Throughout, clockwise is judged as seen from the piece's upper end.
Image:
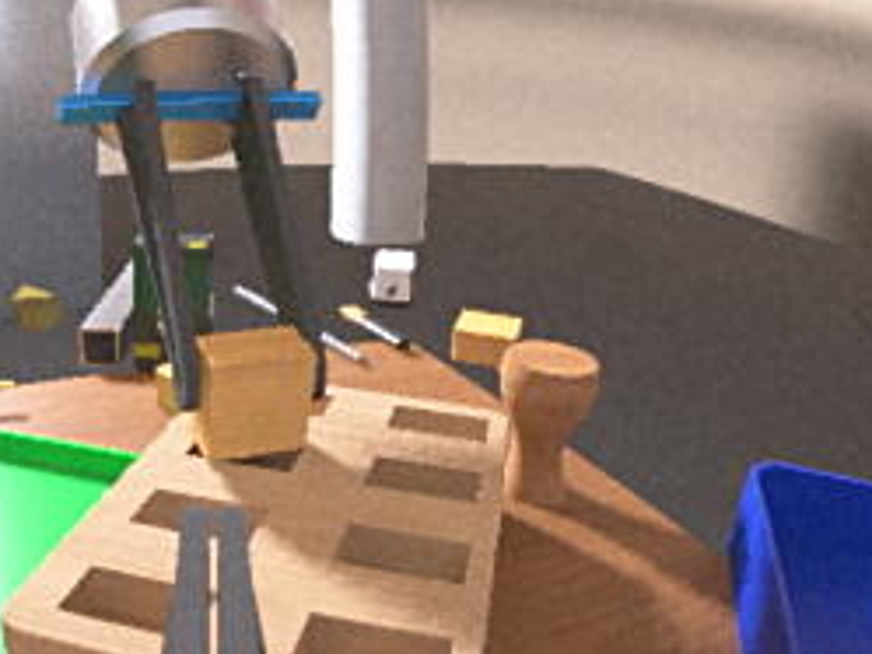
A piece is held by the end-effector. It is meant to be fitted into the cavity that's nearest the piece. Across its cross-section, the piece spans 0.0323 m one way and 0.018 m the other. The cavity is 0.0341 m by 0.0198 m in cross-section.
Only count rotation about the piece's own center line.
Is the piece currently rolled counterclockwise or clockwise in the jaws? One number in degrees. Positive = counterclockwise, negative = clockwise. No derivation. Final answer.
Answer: +6
